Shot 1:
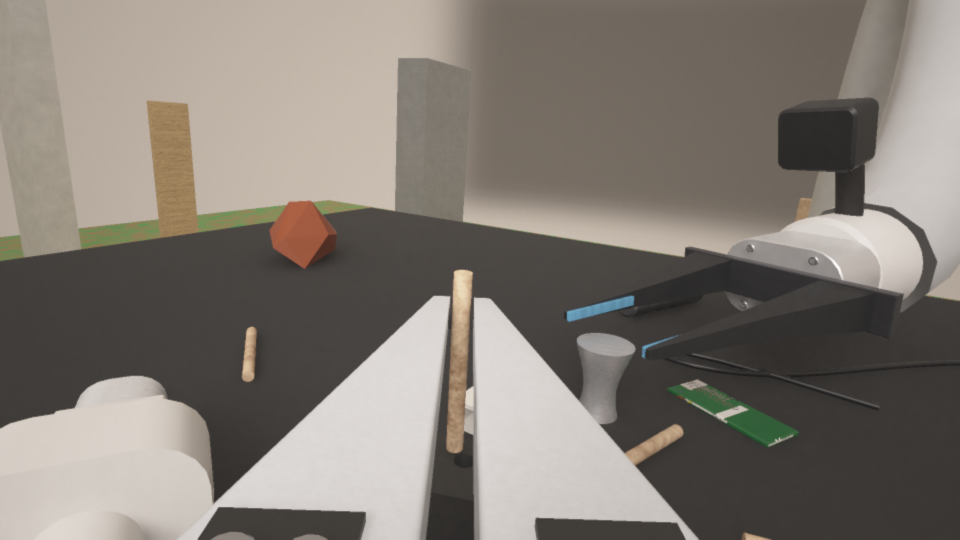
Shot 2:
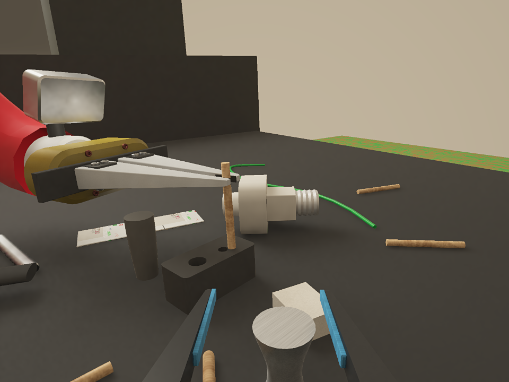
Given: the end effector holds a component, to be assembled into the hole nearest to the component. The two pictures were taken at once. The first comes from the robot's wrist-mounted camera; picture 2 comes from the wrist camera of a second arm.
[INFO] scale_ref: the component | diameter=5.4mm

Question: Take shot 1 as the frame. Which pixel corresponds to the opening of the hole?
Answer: (464, 460)

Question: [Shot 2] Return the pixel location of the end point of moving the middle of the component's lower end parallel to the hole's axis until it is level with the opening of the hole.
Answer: (231, 248)

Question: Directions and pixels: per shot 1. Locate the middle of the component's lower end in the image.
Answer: (454, 447)

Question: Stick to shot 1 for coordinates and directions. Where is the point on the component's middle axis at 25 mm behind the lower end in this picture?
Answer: (458, 377)

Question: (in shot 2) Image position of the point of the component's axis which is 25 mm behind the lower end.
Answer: (229, 212)

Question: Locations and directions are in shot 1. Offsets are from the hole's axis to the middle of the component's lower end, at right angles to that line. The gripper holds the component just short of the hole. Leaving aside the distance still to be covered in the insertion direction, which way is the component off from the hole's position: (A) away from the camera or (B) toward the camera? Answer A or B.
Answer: A

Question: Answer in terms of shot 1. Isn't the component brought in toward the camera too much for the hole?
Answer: No

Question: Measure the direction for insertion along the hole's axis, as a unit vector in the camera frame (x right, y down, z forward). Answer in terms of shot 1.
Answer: [-0.06, 0.96, 0.26]

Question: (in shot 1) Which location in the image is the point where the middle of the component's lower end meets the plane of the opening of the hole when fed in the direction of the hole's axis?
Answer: (454, 450)

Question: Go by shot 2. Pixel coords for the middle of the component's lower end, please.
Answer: (231, 247)

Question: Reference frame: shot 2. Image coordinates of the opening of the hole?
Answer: (222, 249)

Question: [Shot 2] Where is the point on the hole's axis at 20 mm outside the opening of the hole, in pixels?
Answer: (220, 221)

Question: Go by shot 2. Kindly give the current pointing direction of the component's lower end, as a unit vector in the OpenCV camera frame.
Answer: [0.05, 0.96, 0.27]

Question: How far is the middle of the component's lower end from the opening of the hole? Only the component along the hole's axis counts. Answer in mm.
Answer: 0.9 mm

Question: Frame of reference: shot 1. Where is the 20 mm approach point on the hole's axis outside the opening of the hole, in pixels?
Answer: (468, 403)

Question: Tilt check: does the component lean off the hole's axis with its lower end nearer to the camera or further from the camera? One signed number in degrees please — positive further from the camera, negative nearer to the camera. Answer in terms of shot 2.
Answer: -1

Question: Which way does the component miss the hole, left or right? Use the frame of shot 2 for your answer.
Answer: right

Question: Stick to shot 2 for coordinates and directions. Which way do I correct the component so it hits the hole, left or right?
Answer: left
